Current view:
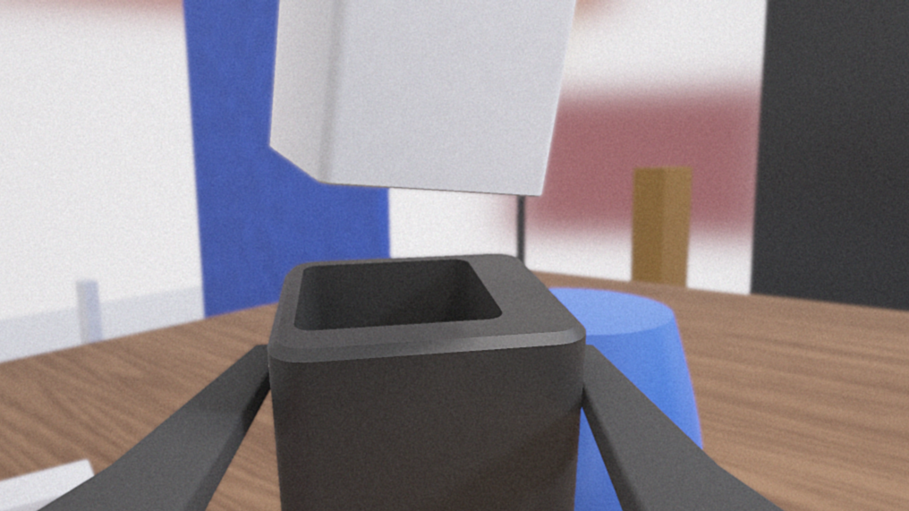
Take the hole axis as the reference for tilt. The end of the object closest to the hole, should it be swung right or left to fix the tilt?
It should be swung right.

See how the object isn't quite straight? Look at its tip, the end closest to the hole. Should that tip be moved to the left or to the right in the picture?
Right

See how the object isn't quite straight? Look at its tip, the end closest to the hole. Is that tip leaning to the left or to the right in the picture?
Left

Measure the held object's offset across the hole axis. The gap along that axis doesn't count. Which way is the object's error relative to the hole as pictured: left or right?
Right

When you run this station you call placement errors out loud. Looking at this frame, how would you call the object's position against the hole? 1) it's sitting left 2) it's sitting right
2

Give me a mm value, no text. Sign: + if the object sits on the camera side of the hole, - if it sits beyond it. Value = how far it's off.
20

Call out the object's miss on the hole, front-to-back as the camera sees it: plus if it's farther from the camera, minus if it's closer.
-20 mm

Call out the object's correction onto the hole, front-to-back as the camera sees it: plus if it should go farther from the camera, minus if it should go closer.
+20 mm
